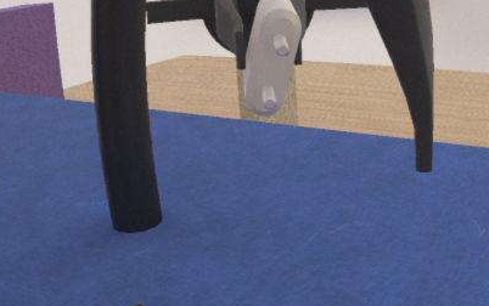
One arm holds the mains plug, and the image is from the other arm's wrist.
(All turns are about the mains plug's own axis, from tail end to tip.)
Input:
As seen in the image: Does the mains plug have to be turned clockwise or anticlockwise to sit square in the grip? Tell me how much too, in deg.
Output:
16° anticlockwise
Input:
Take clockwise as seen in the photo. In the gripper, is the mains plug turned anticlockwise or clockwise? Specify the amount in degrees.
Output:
16° clockwise
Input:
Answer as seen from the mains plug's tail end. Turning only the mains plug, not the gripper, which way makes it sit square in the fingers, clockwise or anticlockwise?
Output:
Clockwise
